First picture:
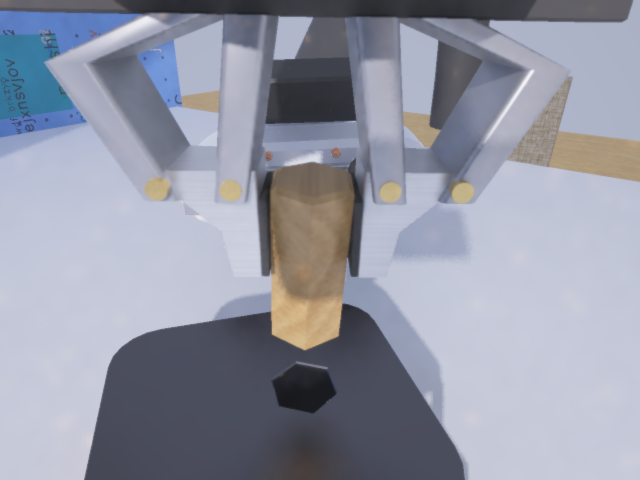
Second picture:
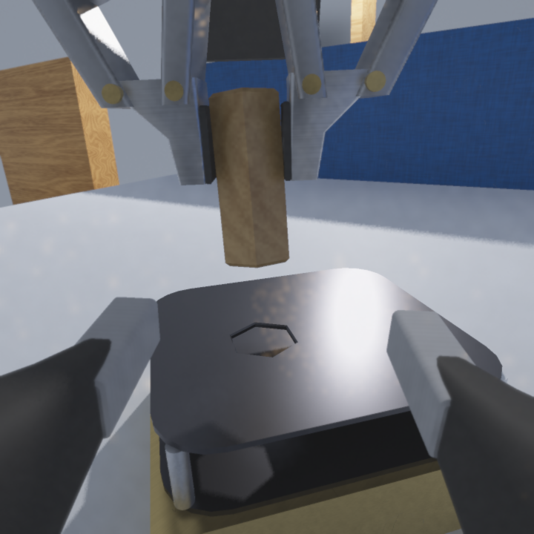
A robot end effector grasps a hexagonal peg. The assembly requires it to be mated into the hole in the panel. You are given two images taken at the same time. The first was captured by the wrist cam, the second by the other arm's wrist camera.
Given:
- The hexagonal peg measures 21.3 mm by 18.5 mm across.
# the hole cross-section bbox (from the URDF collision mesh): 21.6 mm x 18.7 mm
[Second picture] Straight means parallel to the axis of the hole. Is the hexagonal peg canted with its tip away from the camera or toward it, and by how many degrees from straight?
Tip toward the camera, 7.3°
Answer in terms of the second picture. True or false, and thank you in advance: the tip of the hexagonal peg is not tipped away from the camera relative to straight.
True
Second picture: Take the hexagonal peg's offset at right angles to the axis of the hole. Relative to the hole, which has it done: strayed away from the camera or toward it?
away
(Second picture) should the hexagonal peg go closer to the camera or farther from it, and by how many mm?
closer to the camera, 1.3 mm
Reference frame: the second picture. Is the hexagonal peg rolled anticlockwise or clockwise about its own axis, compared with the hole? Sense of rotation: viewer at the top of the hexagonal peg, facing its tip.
clockwise
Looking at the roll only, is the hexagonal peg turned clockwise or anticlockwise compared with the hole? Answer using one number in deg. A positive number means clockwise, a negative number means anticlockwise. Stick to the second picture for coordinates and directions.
15.2
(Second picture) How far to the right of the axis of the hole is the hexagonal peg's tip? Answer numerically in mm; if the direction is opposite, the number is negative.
-0.3
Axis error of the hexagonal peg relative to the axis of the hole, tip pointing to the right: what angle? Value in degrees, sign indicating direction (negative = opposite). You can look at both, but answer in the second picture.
1.9
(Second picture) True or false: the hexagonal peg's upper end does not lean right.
true
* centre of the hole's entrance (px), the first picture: [304, 385]
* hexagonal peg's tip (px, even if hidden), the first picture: [305, 324]
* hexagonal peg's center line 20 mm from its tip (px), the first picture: [308, 270]
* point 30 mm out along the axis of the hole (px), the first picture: [304, 309]
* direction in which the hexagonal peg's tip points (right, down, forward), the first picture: [-0.06, 0.82, 0.56]
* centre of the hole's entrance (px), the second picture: [263, 338]
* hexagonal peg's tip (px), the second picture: [258, 260]
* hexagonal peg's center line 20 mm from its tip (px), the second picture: [252, 193]
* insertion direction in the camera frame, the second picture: [0.04, 0.94, 0.35]
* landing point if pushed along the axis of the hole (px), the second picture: [261, 336]
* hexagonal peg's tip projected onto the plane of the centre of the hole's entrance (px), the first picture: [305, 388]
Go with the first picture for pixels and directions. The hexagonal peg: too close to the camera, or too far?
Too close
